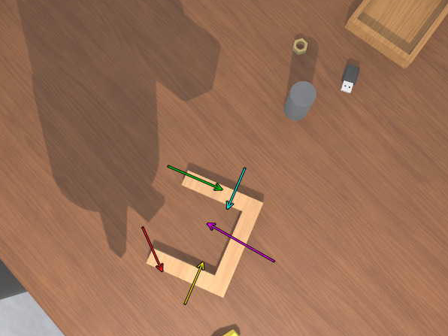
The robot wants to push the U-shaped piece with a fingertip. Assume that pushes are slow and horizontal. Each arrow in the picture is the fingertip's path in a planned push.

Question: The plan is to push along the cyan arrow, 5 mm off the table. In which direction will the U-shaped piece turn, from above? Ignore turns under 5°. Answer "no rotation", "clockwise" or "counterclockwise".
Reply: no rotation
